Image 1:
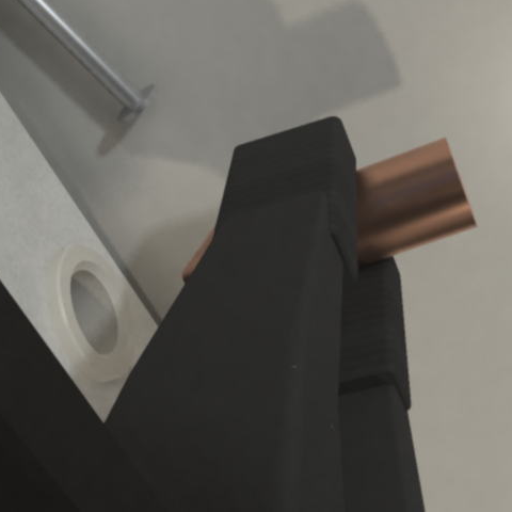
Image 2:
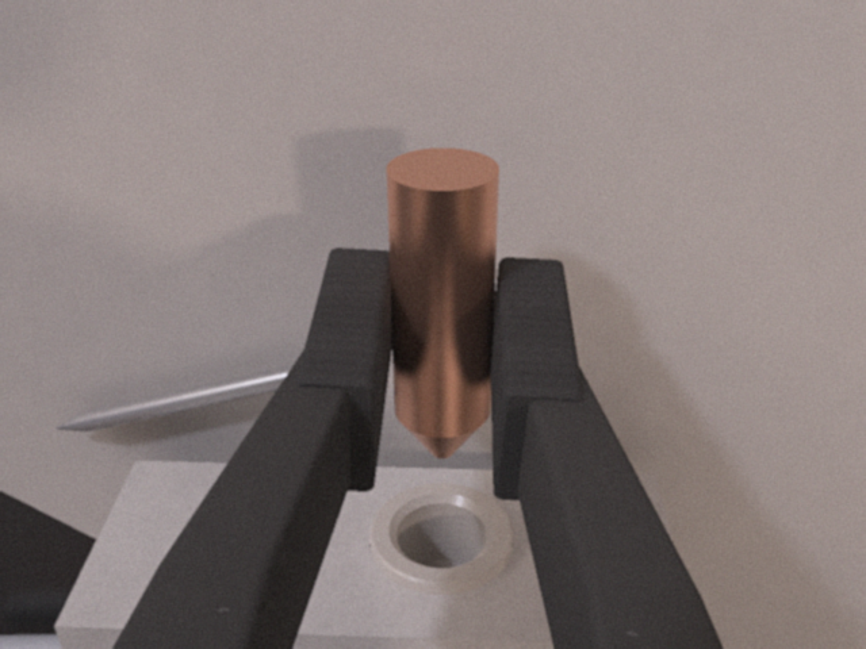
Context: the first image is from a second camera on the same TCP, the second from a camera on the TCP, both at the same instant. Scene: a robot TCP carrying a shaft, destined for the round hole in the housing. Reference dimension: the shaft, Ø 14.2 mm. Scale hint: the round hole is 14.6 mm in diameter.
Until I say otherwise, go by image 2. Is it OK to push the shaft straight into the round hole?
Yes. It's lined up and straight, so slide it straight in.
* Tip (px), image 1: (186, 279)
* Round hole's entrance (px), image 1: (100, 309)
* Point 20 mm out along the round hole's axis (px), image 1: (210, 271)
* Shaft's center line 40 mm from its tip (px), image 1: (424, 195)
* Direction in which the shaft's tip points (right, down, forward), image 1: [-0.92, 0.33, 0.21]
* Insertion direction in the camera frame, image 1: [-0.92, 0.33, 0.20]
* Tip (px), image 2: (442, 452)
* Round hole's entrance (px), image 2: (441, 529)
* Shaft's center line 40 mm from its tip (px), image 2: (442, 210)
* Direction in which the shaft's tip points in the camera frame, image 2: [0.00, 0.85, 0.52]
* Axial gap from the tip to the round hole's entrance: 16 mm
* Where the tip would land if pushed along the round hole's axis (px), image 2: (441, 529)
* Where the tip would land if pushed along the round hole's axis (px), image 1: (100, 309)
